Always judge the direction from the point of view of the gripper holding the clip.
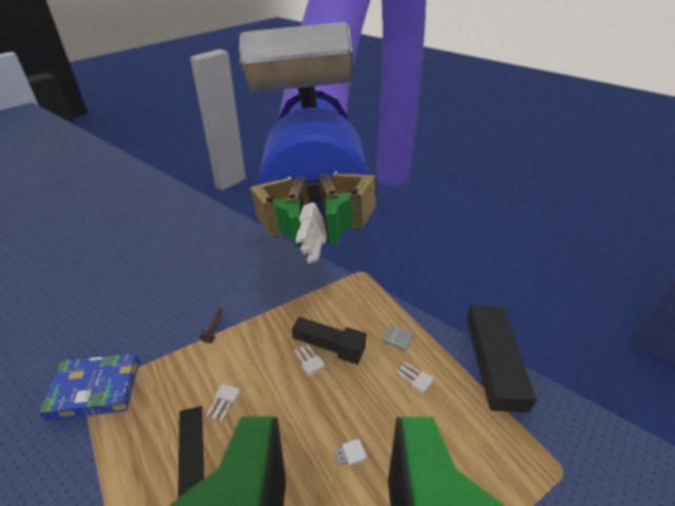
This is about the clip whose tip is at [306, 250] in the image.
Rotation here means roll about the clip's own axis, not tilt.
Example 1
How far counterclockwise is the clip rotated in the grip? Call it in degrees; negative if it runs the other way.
-18.9
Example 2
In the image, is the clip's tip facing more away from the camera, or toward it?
toward
